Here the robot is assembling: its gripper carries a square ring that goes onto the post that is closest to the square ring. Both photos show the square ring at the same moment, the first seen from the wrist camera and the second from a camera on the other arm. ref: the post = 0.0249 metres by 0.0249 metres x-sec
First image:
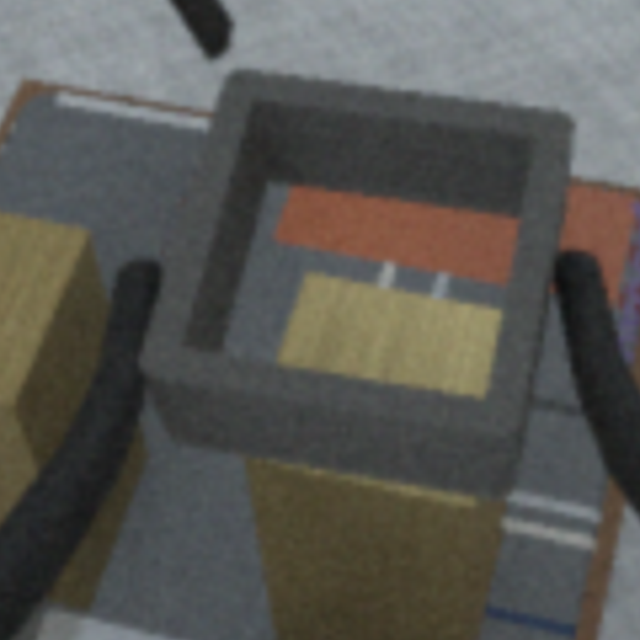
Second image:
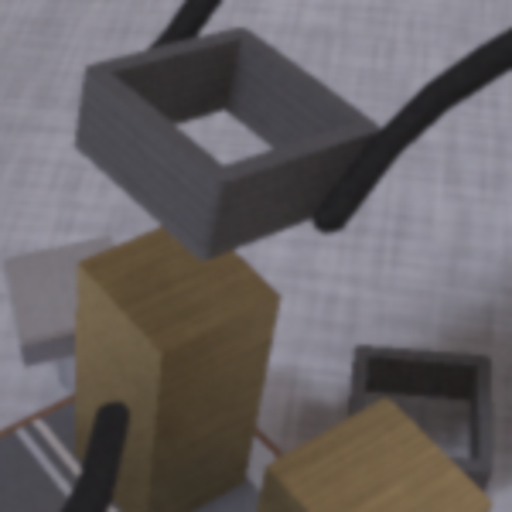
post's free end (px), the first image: (385, 384)
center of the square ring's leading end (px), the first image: (370, 316)
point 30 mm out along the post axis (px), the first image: (380, 215)
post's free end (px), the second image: (179, 278)
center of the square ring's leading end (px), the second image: (215, 172)
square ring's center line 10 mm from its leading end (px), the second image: (227, 120)
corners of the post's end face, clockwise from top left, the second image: (76, 262), (194, 211), (282, 295), (161, 353)
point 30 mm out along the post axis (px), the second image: (194, 137)
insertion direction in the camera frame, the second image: [-0.13, 0.62, 0.78]
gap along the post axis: 20.8 mm
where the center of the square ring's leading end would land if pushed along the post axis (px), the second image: (203, 266)
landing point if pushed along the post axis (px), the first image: (375, 426)

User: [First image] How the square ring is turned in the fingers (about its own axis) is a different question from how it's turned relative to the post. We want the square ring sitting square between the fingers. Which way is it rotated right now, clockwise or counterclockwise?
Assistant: Right now it's rotated clockwise, by 13°.

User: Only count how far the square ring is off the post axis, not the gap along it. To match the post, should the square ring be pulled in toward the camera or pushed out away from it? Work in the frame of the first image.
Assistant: Pushed out

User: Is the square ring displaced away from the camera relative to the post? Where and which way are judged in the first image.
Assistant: No

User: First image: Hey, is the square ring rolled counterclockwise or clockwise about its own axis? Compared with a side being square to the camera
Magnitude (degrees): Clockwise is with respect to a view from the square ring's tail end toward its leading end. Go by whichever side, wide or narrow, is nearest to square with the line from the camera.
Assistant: clockwise, 17°

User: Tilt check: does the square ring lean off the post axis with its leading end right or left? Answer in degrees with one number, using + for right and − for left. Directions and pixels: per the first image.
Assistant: +2

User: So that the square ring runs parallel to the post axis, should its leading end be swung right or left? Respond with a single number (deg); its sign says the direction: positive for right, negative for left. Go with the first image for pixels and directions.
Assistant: -2

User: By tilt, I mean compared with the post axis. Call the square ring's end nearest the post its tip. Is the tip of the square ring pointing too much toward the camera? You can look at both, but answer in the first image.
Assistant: No
